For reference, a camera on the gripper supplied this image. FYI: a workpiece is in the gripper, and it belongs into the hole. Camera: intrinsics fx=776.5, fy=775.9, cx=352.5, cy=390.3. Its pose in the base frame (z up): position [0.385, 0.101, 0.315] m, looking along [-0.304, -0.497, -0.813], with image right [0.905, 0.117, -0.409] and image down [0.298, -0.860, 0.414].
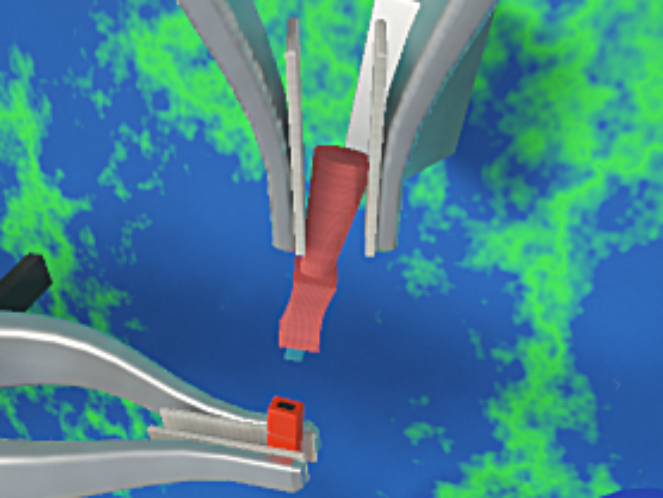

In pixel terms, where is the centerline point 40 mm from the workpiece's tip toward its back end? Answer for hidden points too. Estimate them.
[334, 197]
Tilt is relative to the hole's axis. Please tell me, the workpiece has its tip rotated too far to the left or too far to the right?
Too far to the left.
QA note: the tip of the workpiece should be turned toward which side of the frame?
Right
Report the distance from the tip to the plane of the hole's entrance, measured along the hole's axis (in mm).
14.3 mm
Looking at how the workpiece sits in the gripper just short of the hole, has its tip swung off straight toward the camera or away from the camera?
Its tip has swung 3° away from the camera.
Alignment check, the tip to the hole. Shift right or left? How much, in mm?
left, 1.3 mm
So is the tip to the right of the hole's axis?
yes
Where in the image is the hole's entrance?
[286, 405]
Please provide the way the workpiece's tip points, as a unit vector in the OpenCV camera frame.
[-0.23, 0.66, 0.72]
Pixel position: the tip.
[293, 357]
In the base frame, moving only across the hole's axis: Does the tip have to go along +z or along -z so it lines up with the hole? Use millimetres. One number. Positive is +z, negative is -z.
0.7
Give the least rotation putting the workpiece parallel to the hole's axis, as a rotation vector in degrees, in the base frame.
[1, -2, 9]
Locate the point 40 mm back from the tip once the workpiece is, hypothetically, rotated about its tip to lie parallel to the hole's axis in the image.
[300, 187]
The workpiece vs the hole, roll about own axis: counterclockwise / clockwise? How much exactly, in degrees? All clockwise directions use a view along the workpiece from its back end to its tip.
Can't tell exactly from this view: somewhere between 8 degrees clockwise and 39 degrees counterclockwise. A closer look or another angle would help.
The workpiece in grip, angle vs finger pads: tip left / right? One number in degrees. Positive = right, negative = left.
-12
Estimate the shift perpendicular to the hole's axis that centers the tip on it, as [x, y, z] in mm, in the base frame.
[-1.1, -0.1, 0.7]
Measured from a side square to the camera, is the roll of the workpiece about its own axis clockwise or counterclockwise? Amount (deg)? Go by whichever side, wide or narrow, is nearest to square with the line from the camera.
Unclear from this view: somewhere between 24 degrees clockwise and 23 degrees counterclockwise. A closer look or another angle would help.
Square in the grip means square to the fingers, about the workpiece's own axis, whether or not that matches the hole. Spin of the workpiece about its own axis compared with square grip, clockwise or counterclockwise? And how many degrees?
Unclear from this view: somewhere between 7 degrees clockwise and 40 degrees counterclockwise. I'd look again from closer, or from another side.
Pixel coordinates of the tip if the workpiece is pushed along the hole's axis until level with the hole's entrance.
[292, 405]
